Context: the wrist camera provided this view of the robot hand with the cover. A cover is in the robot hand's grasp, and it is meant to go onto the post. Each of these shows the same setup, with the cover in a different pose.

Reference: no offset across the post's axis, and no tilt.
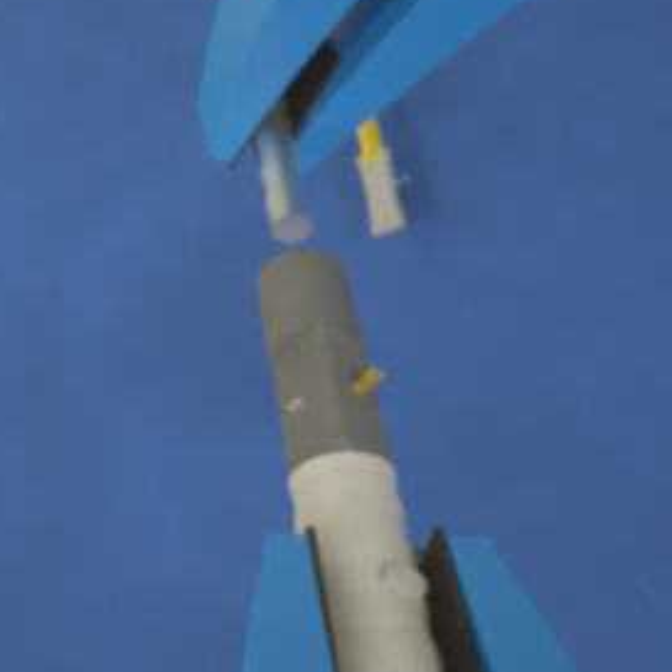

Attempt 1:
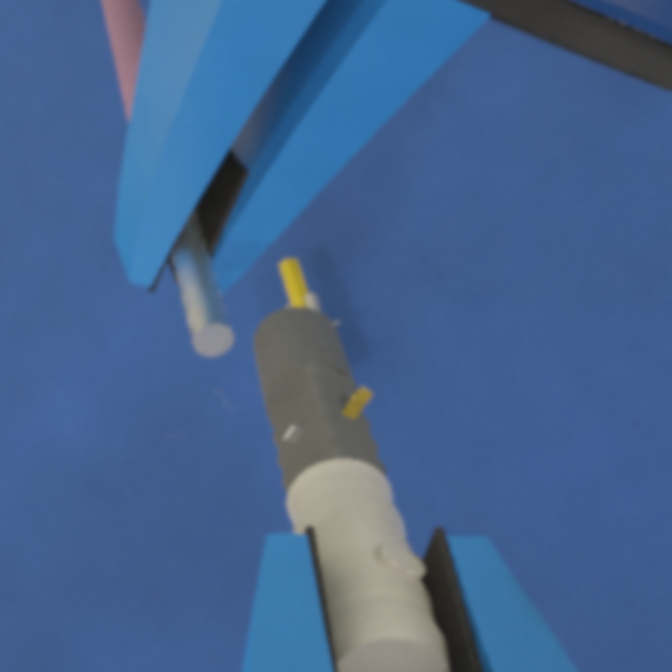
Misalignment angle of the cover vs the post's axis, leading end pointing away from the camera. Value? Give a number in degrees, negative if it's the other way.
+6
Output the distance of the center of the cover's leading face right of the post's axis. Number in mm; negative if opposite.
+9.6

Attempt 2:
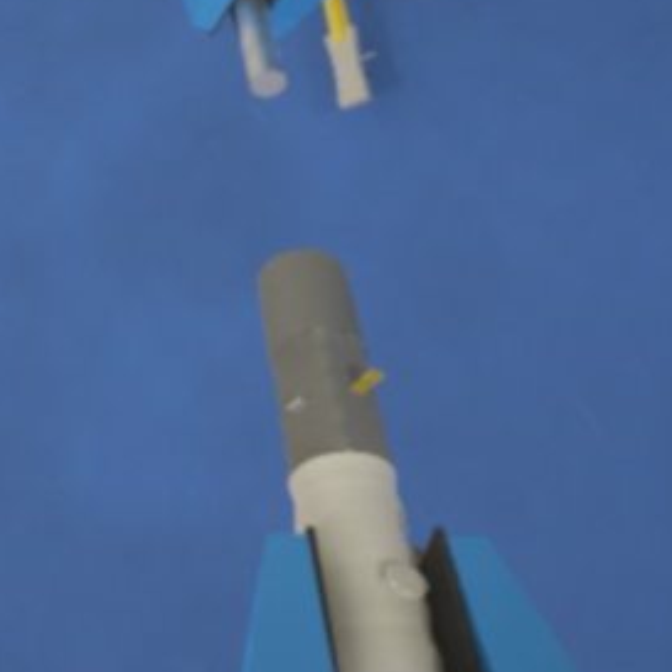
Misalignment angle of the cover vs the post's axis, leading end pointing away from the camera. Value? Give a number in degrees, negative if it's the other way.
+6
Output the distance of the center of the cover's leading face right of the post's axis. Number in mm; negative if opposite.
-1.2
